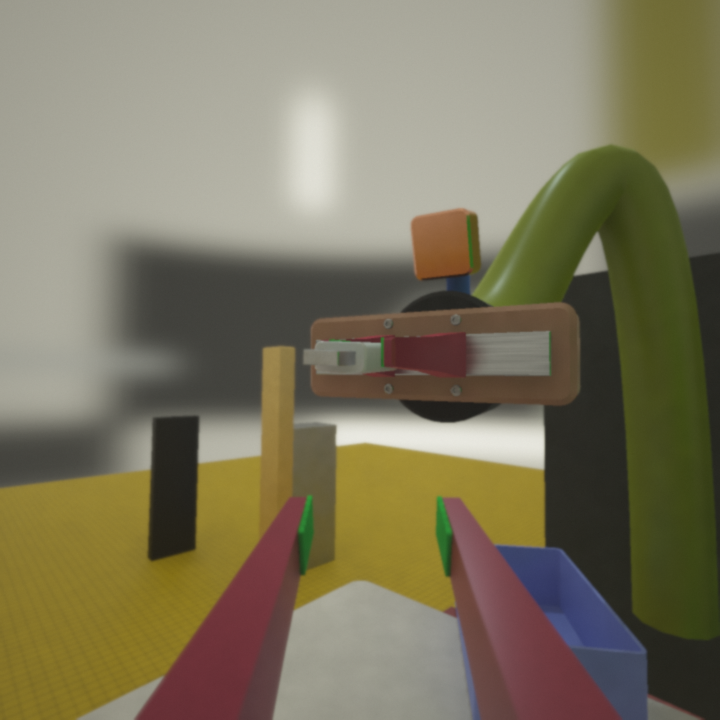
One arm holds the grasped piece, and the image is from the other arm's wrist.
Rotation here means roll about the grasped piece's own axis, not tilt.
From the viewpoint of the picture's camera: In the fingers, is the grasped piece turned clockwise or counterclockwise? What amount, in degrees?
Clockwise, 3°
